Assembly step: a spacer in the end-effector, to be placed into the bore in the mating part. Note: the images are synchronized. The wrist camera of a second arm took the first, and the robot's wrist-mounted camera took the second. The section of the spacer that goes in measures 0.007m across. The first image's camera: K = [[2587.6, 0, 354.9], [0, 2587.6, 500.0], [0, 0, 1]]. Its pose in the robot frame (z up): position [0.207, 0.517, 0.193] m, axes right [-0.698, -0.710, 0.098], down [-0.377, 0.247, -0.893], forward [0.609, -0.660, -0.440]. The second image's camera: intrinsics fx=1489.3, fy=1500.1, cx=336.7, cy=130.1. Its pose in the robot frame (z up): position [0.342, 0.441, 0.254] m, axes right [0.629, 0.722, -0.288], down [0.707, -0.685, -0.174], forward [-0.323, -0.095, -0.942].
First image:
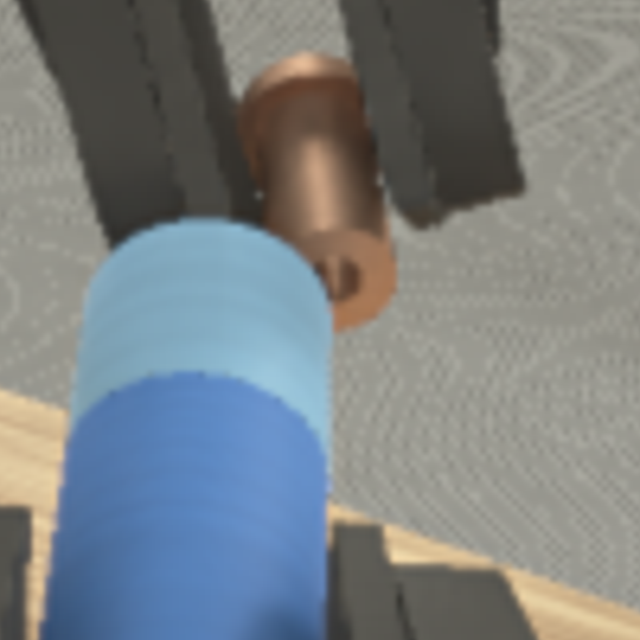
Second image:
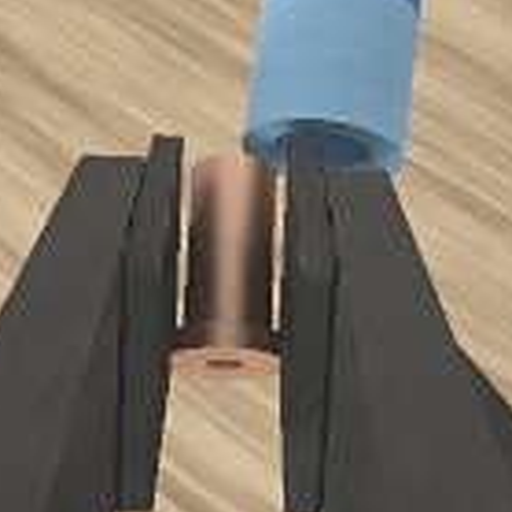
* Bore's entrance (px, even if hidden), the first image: [207, 321]
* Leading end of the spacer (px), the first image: [334, 280]
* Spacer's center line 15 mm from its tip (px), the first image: [313, 133]
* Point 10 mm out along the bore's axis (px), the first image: [216, 215]
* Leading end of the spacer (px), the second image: [234, 170]
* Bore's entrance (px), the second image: [322, 154]
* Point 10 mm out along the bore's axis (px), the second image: [308, 269]
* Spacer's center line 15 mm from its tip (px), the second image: [226, 349]
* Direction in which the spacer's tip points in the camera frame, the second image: [0.02, -0.91, 0.41]
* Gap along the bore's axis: 2.3 mm
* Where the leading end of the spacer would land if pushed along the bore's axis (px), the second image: [238, 145]
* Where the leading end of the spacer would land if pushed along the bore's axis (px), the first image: [334, 305]

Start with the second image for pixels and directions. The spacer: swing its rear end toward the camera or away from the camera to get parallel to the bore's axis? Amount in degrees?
Away, 1°

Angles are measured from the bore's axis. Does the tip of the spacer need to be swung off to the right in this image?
Yes.

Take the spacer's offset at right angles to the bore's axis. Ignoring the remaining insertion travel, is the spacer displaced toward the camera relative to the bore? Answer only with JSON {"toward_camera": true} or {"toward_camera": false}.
{"toward_camera": false}

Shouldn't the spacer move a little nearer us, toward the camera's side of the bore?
Yes
